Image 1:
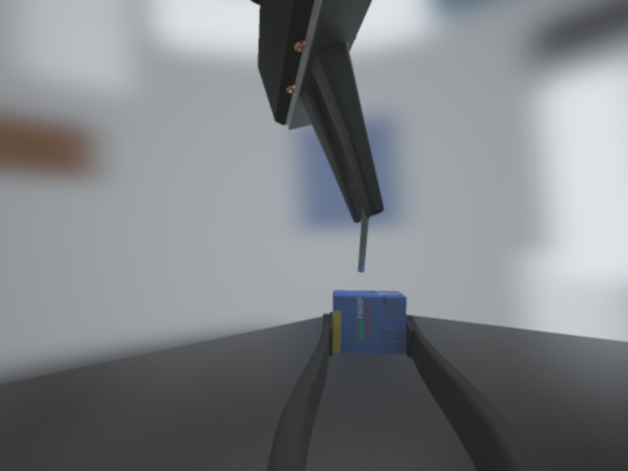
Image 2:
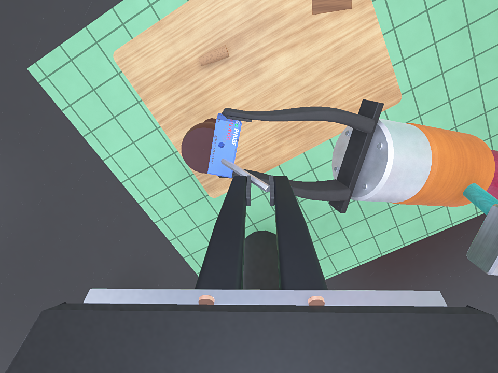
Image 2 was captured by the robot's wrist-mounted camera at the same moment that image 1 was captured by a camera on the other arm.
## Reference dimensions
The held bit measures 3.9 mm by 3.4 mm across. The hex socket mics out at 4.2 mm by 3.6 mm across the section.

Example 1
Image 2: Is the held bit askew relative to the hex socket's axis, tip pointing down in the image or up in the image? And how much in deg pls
6 degrees up
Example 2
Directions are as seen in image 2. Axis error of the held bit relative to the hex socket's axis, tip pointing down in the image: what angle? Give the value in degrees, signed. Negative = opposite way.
-6
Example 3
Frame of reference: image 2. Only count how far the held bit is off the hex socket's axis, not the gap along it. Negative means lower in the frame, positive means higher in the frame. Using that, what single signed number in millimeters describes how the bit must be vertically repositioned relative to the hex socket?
+7.1 mm
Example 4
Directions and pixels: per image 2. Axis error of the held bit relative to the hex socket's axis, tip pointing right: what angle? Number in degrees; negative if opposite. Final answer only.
-33
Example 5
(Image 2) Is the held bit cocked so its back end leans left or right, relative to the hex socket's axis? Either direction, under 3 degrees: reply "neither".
Right
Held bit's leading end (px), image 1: [360, 270]
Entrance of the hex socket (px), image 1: [372, 291]
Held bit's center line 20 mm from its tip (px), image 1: [363, 238]
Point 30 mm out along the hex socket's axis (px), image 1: [373, 234]
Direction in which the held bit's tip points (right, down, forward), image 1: [0.00, 0.85, 0.53]
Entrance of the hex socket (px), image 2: [221, 145]
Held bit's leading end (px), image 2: [223, 160]
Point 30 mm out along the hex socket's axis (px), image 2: [219, 158]
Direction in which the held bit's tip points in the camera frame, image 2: [-0.59, -0.40, 0.70]
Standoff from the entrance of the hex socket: 11.1 mm
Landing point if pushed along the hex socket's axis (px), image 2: [223, 155]
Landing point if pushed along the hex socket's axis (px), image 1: [360, 292]
